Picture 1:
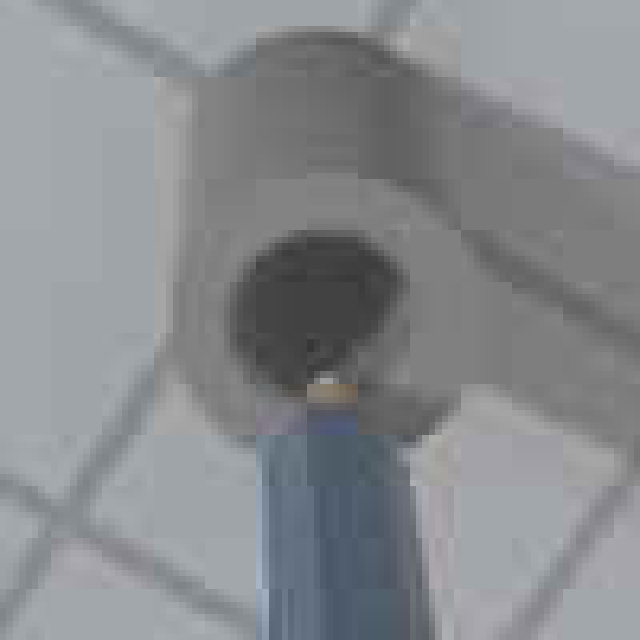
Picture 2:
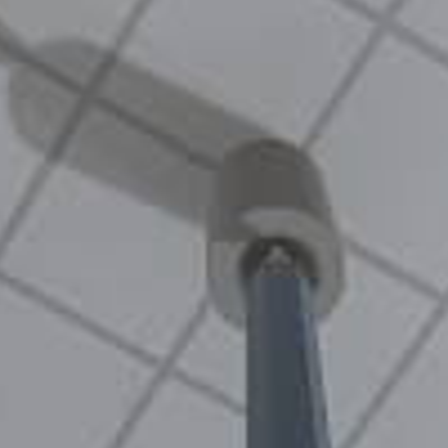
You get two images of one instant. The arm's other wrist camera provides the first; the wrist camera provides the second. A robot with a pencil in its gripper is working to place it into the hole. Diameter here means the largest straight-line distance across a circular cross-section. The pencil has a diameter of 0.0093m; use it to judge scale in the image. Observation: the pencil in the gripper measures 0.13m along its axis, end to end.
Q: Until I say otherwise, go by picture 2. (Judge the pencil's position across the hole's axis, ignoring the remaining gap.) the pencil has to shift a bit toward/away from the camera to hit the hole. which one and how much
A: away, 4.0 mm

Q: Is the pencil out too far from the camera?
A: No

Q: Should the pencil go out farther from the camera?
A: Yes
